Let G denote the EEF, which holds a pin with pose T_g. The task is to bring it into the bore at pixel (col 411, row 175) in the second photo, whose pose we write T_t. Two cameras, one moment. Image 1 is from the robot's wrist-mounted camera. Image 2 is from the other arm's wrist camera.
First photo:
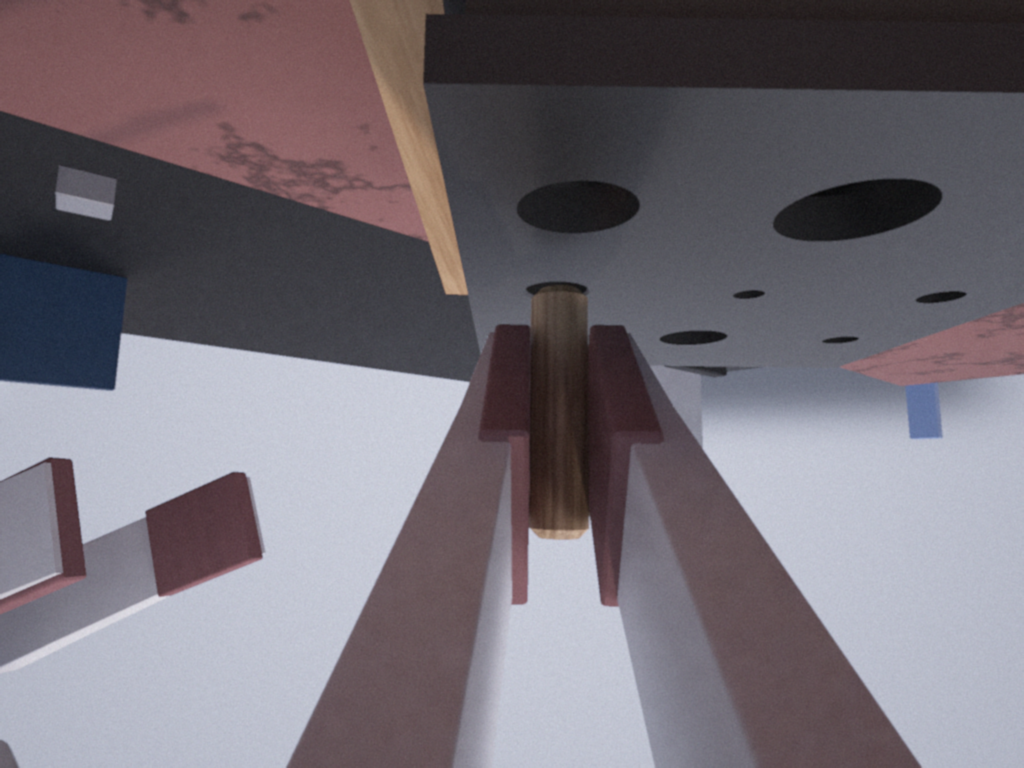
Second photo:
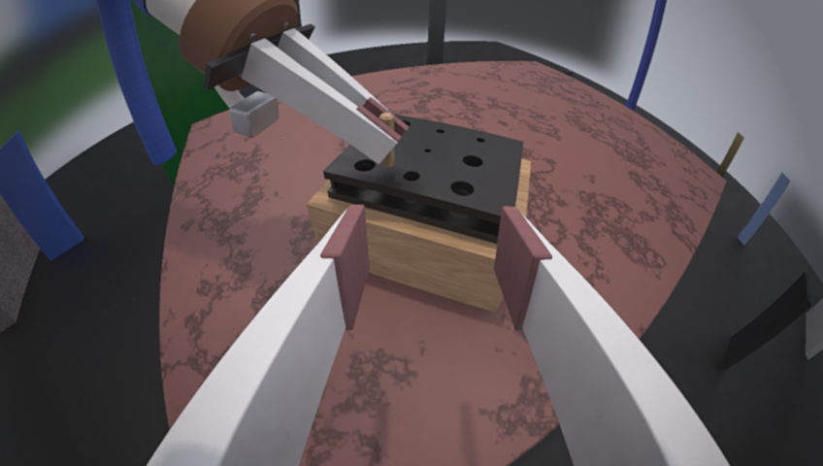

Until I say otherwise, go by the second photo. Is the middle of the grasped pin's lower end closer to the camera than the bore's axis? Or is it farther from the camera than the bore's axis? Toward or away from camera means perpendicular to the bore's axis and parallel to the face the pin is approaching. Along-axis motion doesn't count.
Farther
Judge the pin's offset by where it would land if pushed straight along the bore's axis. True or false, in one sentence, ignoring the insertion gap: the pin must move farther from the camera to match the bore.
False, it must not move farther from the camera.
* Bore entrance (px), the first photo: (556, 291)
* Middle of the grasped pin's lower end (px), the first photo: (559, 291)
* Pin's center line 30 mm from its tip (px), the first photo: (559, 481)
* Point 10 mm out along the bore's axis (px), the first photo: (556, 344)
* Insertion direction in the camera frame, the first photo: [0.01, -0.99, 0.15]
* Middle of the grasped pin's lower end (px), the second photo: (388, 165)
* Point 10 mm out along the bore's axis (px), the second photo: (411, 163)
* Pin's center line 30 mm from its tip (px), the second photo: (386, 126)
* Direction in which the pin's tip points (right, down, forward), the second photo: [-0.02, 0.68, 0.73]
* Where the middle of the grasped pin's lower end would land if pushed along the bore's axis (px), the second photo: (388, 171)
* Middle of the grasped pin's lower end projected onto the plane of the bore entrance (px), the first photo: (559, 260)
